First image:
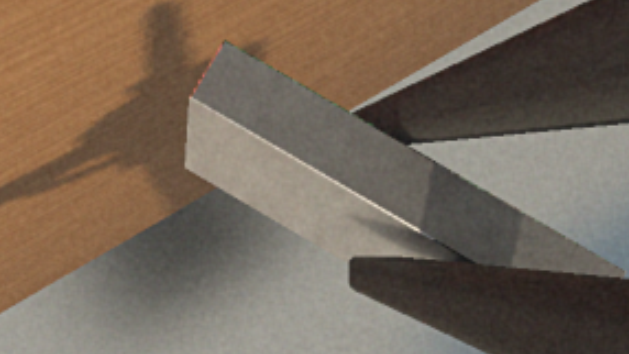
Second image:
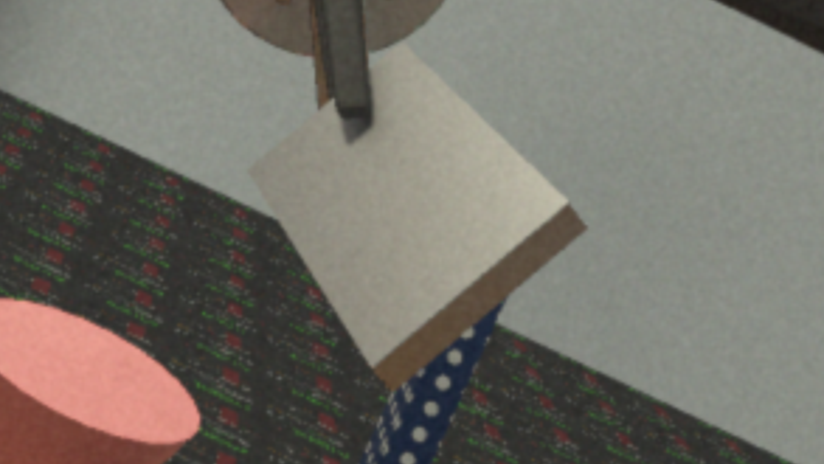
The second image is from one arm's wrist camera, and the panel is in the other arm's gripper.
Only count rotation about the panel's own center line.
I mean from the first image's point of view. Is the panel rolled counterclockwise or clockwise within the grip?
clockwise
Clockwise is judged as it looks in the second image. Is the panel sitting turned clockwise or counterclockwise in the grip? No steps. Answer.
counterclockwise
